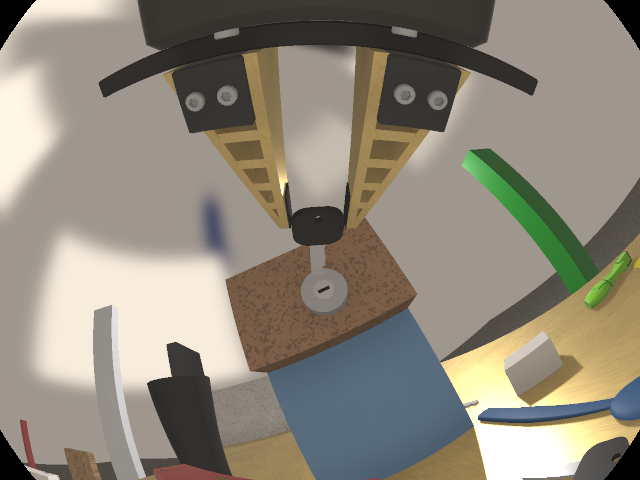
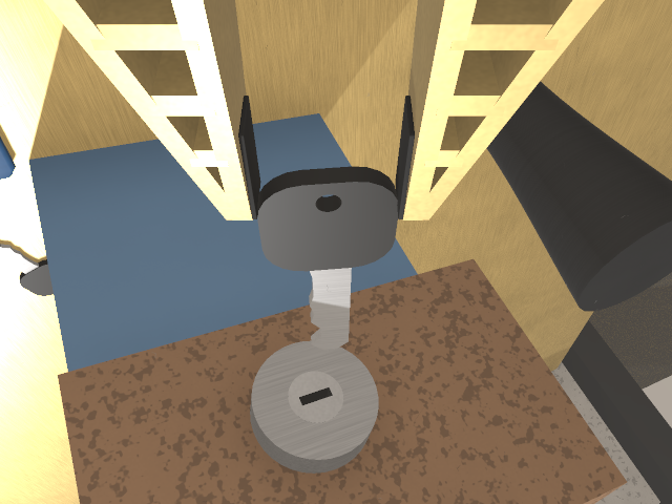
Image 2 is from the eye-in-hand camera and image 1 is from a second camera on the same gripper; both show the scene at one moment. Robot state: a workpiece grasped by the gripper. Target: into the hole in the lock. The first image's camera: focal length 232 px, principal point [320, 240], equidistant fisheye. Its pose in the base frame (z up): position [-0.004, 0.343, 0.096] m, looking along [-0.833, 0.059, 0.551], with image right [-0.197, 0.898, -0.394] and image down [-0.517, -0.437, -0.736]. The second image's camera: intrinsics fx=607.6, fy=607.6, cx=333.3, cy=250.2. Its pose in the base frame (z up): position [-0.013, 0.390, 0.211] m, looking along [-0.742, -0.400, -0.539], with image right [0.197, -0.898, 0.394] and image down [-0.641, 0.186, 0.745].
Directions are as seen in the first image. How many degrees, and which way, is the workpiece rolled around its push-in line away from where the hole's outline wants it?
17.8° clockwise.
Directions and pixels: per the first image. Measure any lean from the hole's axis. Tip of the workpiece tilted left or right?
Left
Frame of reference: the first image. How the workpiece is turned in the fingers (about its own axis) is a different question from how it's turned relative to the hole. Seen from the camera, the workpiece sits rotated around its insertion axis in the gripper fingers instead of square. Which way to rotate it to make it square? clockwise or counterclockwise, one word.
clockwise
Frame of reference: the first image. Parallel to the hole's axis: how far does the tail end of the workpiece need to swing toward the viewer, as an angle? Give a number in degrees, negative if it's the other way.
0.4
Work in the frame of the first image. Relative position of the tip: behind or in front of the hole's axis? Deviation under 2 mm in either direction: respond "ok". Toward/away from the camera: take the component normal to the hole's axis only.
ok
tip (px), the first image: [318, 274]
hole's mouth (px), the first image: [323, 289]
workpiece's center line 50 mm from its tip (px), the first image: [317, 215]
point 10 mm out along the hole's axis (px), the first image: [321, 283]
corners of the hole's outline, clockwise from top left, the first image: [317, 290], [328, 285], [330, 288], [319, 293]
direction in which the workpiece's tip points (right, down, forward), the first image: [0.00, 0.59, 0.81]
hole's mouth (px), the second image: [315, 396]
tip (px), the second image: [329, 345]
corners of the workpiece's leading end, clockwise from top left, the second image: [323, 341], [334, 340], [335, 349], [324, 350]
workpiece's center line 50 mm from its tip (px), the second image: [327, 191]
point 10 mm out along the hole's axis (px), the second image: [320, 377]
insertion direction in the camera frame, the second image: [-0.14, 0.63, 0.77]
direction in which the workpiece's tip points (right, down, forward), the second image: [0.00, 0.59, 0.81]
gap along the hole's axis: 25.1 mm
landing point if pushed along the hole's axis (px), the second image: [315, 396]
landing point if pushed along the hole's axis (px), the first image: [323, 289]
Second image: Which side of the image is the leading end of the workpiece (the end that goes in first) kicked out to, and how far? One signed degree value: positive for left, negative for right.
-7.2°
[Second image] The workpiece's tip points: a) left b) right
b
